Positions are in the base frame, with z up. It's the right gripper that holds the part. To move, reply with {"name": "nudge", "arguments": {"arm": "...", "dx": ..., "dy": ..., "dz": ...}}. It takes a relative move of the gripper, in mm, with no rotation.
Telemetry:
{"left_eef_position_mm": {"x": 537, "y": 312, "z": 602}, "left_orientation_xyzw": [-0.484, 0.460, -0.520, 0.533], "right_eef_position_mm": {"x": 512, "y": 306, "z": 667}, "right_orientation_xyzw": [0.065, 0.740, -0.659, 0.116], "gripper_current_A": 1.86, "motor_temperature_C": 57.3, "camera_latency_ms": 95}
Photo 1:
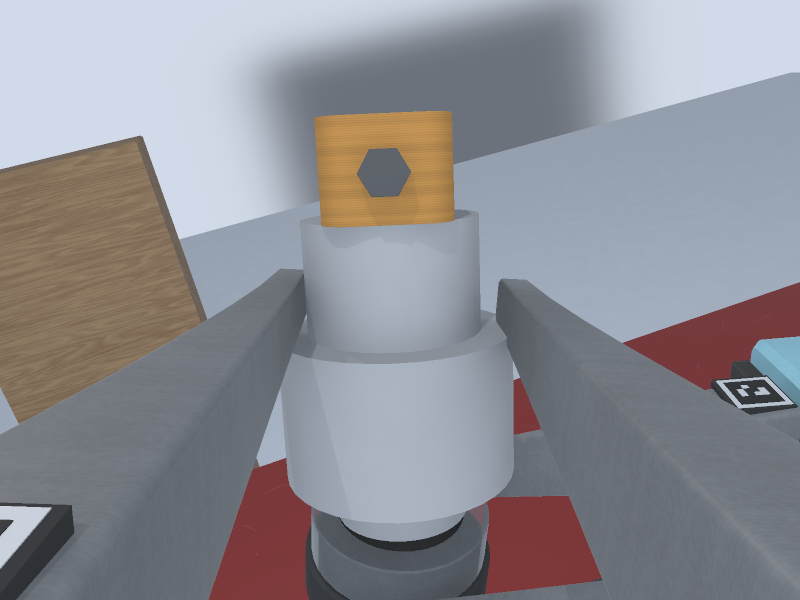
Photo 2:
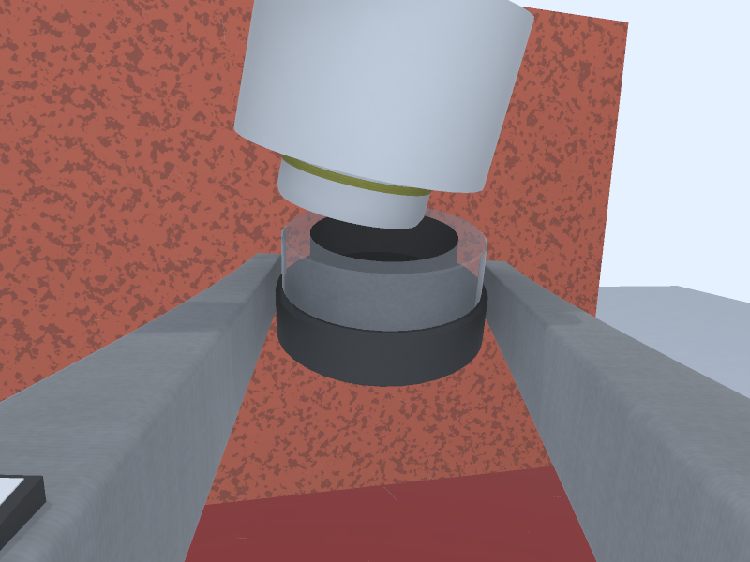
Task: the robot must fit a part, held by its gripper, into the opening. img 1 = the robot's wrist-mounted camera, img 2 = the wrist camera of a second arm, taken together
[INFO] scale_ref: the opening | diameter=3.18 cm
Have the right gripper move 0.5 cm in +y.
{"name": "nudge", "arguments": {"arm": "right", "dx": 0, "dy": 5, "dz": 0}}
